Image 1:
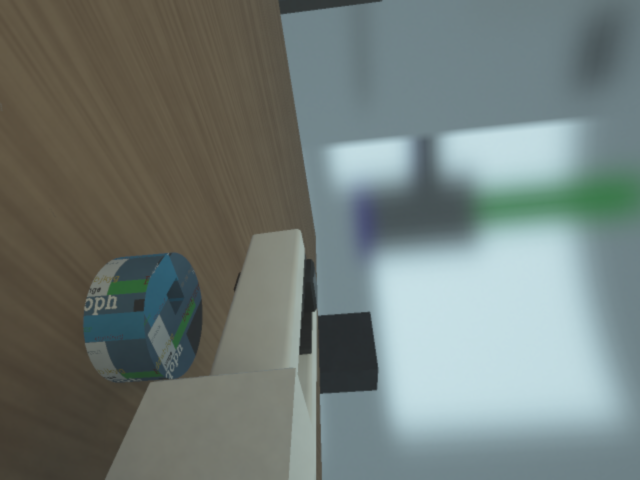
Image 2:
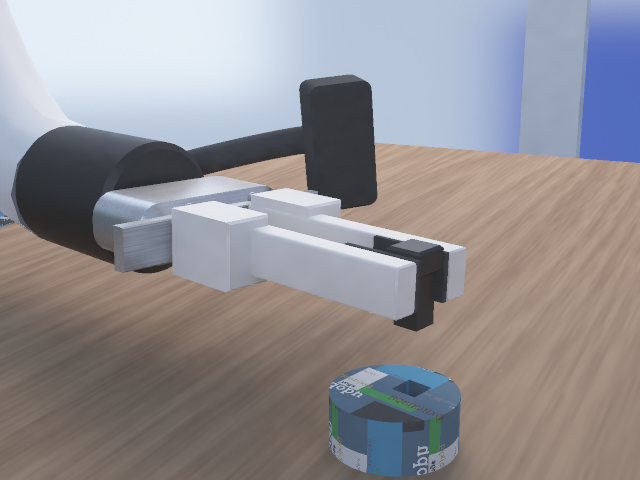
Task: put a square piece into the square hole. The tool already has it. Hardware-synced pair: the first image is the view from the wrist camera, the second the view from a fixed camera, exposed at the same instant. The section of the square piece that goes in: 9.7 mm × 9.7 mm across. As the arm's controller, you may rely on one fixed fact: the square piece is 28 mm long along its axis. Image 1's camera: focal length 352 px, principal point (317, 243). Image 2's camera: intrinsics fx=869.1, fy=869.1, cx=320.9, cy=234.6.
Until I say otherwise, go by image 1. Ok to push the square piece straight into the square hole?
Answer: Yes. It's lined up and straight, so push it straight in.
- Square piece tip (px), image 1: (239, 290)
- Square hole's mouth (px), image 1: (175, 296)
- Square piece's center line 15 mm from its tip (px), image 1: (279, 287)
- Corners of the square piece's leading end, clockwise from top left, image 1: (238, 272), (244, 292), (239, 309), (233, 289)
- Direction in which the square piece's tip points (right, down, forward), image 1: [-0.99, 0.09, 0.06]
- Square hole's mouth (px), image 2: (411, 388)
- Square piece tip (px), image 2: (413, 324)
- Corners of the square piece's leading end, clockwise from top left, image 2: (393, 324), (410, 317), (433, 323), (416, 331)
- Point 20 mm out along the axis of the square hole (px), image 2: (413, 335)
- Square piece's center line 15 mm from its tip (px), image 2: (414, 282)
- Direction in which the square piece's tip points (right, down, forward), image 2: [0.01, 0.96, 0.27]
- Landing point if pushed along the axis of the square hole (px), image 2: (411, 388)
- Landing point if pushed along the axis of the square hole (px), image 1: (175, 296)
